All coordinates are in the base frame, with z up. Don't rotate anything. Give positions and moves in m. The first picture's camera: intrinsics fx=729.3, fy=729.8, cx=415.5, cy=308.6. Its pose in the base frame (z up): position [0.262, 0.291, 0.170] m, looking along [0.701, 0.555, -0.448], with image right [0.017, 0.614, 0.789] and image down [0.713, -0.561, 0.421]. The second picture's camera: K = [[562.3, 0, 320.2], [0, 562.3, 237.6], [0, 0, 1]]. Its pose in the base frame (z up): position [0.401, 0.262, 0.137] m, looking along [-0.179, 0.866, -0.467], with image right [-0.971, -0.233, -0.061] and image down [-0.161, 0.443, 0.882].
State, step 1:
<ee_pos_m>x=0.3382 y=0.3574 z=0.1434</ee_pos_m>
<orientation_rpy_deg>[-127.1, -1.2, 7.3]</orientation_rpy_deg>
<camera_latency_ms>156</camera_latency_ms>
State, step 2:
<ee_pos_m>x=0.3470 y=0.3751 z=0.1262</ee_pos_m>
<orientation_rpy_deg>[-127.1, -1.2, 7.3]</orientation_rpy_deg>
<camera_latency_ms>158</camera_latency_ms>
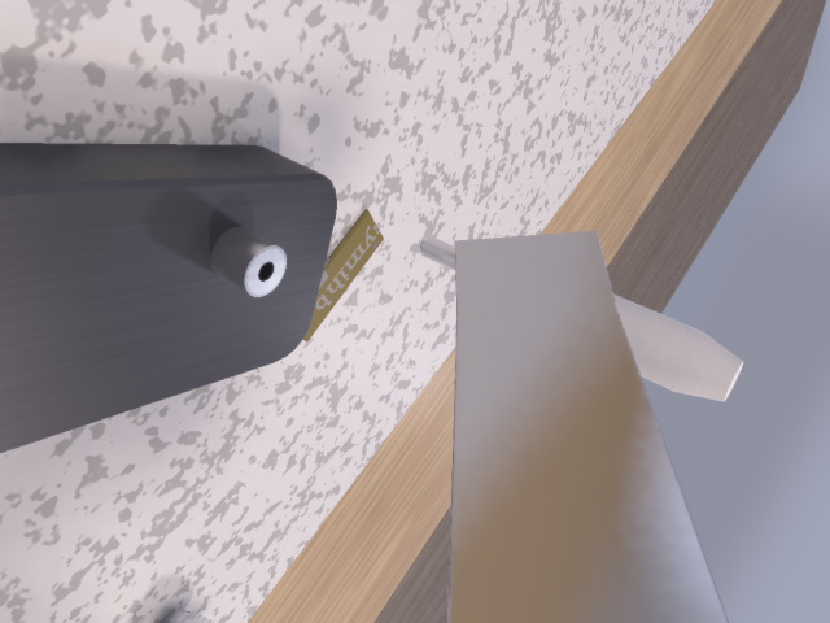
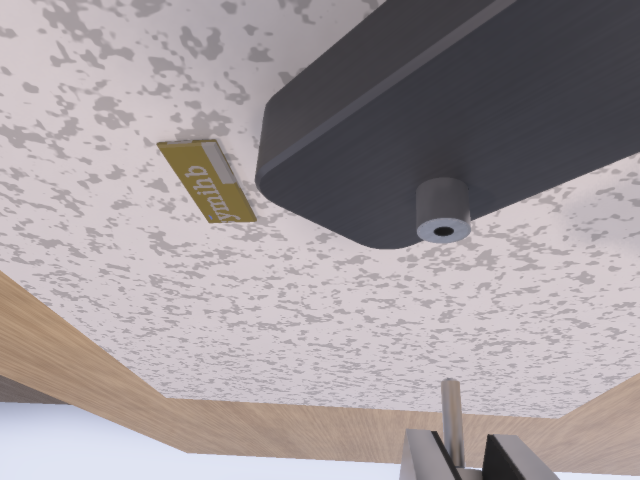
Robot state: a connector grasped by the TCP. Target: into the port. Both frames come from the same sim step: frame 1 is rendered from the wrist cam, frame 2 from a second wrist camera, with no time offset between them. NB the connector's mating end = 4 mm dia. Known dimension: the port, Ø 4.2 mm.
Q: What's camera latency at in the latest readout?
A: 158 ms

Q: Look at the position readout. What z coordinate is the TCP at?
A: 0.1262

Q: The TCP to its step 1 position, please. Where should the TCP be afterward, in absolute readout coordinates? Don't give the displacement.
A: x=0.3382 y=0.3574 z=0.1434

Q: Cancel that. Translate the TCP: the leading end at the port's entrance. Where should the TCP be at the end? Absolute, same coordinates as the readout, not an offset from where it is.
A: x=0.3551 y=0.3579 z=0.1004
